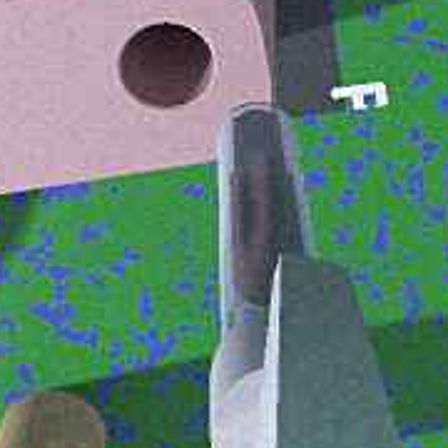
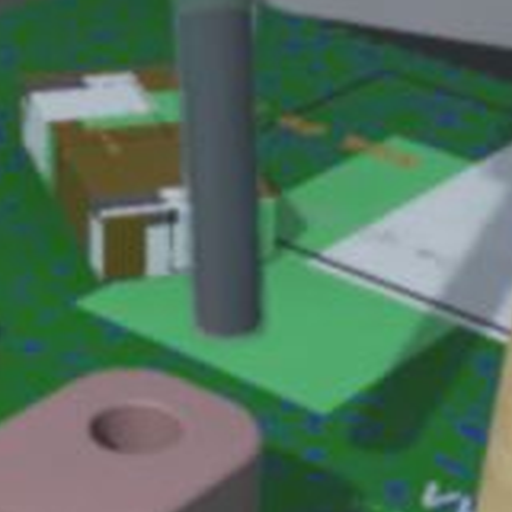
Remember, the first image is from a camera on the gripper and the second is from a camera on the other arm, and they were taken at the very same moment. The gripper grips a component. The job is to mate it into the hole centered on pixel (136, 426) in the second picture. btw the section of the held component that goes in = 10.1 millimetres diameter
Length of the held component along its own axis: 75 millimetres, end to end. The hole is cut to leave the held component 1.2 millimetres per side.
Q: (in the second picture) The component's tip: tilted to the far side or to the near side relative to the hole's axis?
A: near side

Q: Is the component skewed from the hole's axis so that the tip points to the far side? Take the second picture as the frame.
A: no

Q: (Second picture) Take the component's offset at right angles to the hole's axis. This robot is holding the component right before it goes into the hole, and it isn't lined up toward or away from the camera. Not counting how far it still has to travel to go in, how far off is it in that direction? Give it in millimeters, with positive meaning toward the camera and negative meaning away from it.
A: -5 mm

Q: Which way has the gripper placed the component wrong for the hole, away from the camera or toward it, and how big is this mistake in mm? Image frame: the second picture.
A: Away from the camera, 5 mm.
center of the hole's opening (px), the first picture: (167, 66)
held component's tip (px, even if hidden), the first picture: (257, 137)
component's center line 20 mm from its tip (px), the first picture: (262, 193)
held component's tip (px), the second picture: (229, 331)
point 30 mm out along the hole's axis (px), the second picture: (140, 221)
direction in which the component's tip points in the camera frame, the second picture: [0.04, 0.92, 0.39]
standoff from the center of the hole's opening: 12 mm
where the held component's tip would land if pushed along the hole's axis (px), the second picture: (225, 409)
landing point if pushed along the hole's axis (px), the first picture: (257, 95)
